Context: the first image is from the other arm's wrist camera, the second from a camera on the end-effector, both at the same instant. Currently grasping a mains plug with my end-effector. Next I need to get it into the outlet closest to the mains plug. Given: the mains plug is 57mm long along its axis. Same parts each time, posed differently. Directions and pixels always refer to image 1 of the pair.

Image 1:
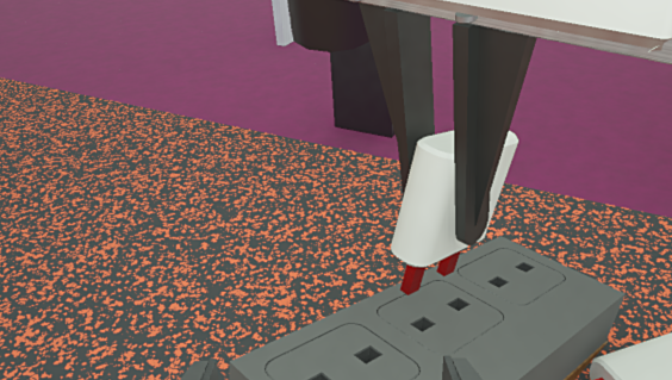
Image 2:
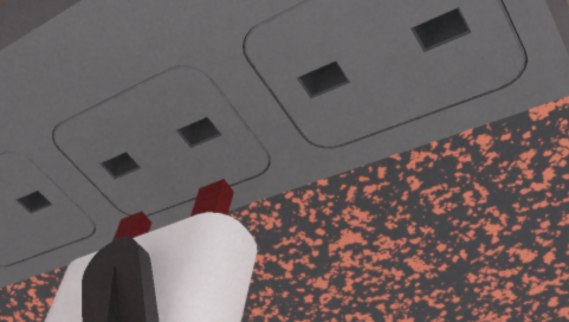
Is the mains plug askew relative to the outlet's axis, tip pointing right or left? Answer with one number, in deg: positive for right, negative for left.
-5

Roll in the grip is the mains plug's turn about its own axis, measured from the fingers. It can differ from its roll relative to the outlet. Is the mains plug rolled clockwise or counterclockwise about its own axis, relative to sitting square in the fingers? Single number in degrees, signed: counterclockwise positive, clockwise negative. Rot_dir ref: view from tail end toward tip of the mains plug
0

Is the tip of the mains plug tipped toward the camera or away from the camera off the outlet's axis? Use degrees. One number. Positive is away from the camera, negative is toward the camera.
+3

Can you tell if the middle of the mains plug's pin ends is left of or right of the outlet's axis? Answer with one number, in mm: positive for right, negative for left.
-7

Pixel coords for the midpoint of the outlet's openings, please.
(441, 313)

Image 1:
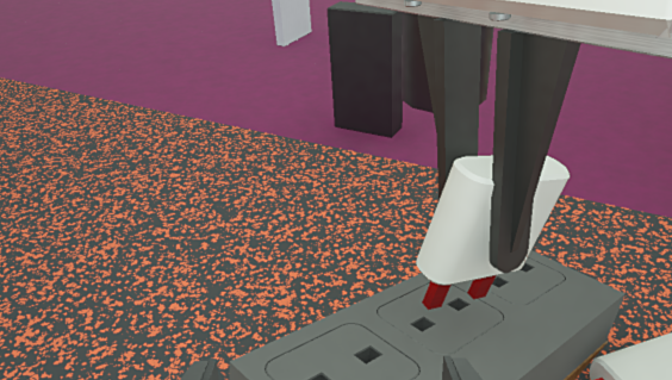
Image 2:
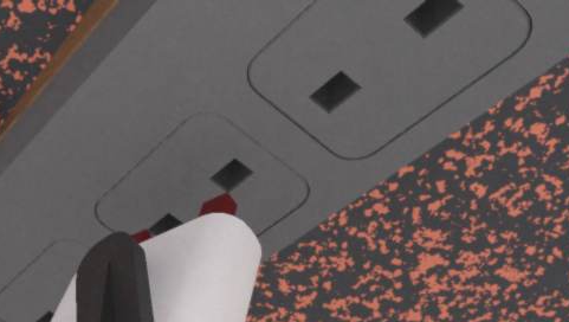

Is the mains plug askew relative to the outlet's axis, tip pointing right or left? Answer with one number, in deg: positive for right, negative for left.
-9

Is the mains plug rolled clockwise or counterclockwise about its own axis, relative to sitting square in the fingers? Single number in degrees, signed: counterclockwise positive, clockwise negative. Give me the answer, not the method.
0

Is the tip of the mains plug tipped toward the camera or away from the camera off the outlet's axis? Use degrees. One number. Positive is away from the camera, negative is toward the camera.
+5

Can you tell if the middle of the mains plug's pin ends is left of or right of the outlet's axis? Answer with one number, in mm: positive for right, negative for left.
+3

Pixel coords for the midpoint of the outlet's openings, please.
(441, 313)

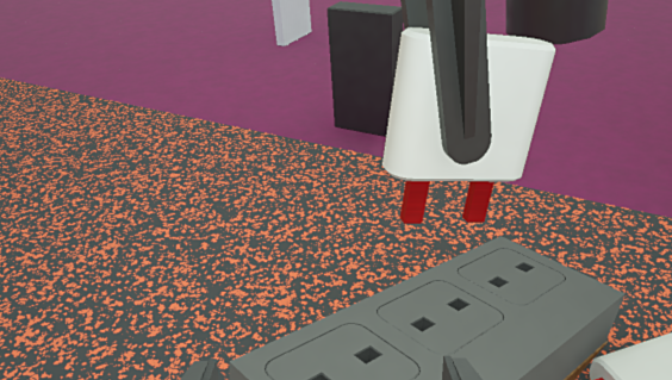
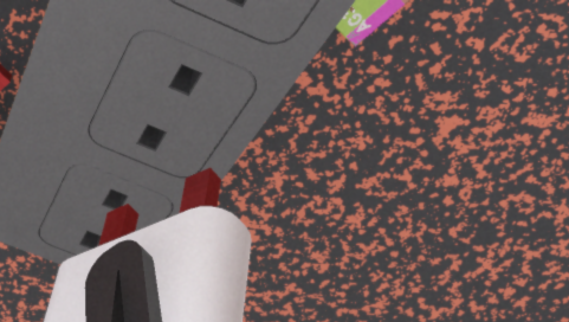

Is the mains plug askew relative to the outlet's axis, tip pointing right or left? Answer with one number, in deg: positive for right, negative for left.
0

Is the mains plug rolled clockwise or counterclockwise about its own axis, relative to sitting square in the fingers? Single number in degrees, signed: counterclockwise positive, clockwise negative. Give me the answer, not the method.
0

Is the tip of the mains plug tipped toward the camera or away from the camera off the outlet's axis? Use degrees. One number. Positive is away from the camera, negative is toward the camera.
0

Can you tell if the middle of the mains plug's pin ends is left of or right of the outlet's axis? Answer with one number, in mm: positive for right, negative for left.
-6

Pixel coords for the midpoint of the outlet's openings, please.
(441, 313)

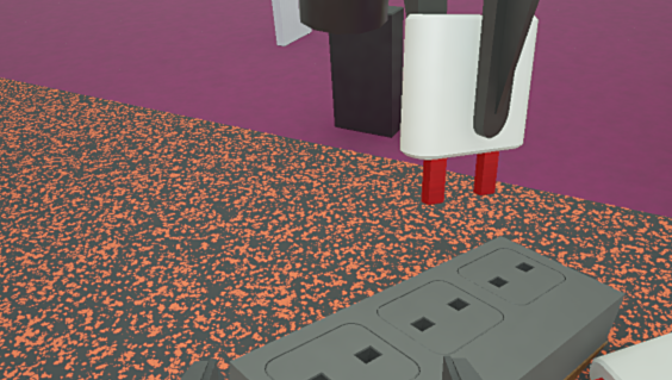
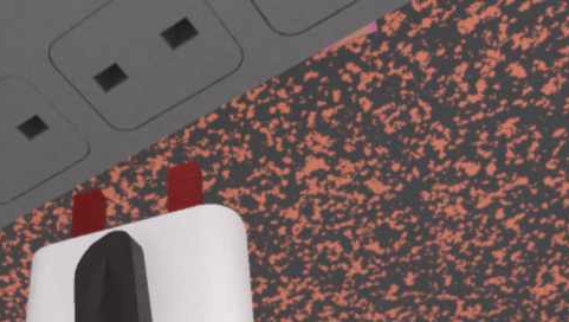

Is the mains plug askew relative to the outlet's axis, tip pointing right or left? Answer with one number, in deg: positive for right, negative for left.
+7

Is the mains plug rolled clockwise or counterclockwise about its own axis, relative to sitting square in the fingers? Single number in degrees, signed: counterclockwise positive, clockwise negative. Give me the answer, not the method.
-15

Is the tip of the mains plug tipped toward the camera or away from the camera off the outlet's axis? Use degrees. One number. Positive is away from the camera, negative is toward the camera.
-4

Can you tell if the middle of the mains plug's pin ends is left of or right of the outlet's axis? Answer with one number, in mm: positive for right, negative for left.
-3

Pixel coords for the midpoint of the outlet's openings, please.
(441, 313)

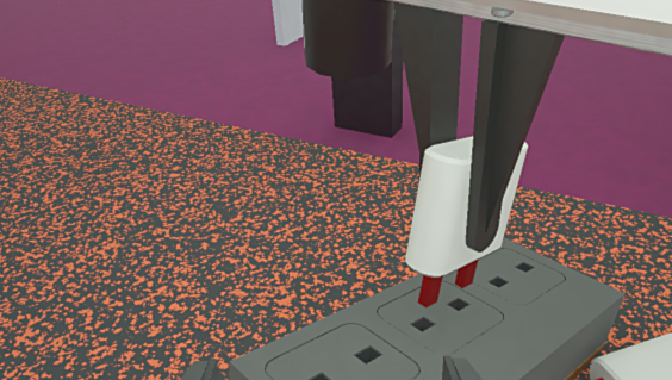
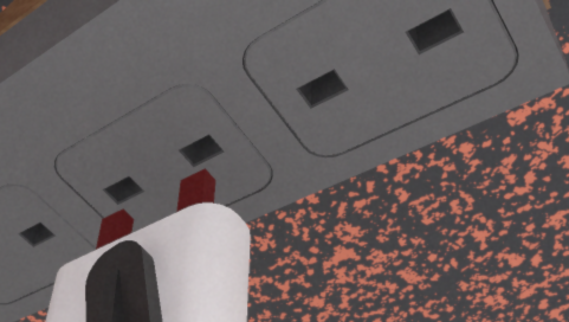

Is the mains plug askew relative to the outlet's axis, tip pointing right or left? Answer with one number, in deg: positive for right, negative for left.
0

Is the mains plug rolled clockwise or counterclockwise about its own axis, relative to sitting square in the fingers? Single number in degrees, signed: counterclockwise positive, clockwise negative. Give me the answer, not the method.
0

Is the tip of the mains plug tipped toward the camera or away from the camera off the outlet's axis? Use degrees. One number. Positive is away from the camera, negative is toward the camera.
0

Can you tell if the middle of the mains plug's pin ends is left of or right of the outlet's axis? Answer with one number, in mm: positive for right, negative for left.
0

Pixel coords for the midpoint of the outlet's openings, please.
(441, 313)
